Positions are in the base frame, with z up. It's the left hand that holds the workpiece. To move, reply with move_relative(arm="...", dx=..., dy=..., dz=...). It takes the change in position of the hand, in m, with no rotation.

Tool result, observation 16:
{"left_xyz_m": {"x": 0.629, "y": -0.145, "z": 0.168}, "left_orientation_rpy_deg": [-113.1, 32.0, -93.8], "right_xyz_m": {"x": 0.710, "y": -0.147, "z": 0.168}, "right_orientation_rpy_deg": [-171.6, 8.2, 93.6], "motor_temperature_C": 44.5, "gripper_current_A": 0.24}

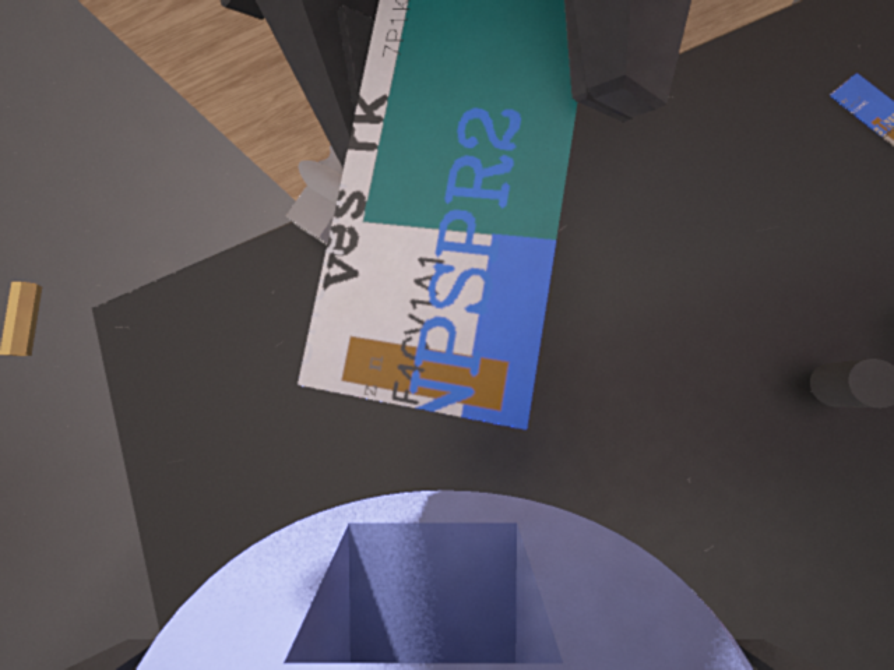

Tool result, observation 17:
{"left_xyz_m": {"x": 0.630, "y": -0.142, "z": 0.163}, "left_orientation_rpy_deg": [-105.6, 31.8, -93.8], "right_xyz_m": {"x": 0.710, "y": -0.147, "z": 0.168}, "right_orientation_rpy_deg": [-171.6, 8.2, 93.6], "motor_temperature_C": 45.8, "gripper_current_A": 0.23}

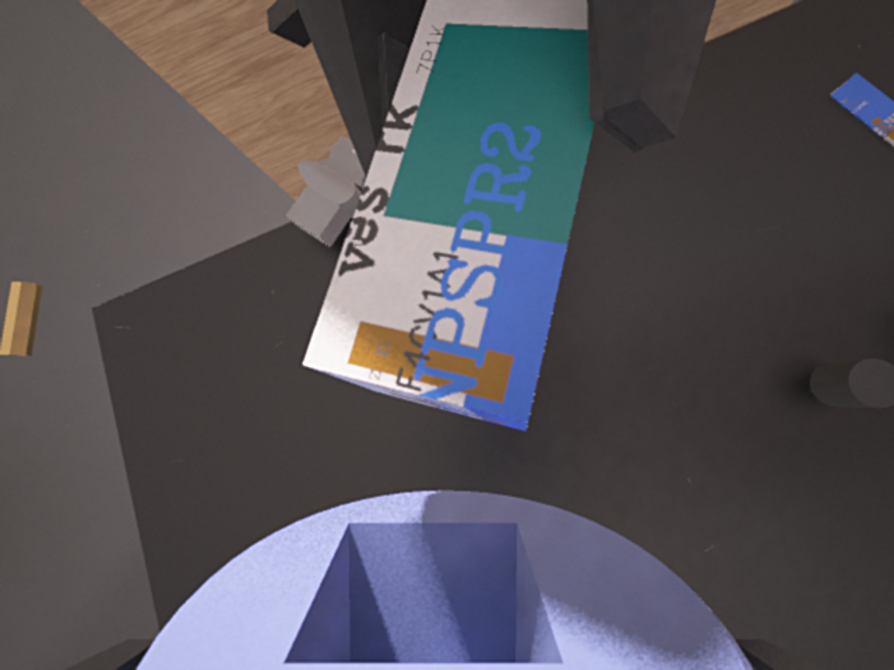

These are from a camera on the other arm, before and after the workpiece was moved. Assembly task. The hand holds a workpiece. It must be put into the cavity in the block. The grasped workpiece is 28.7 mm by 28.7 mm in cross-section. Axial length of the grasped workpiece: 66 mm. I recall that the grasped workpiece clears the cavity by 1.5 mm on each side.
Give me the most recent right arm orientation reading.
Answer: [-171.6, 8.2, 93.6]
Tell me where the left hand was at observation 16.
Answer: {"x": 0.629, "y": -0.145, "z": 0.168}
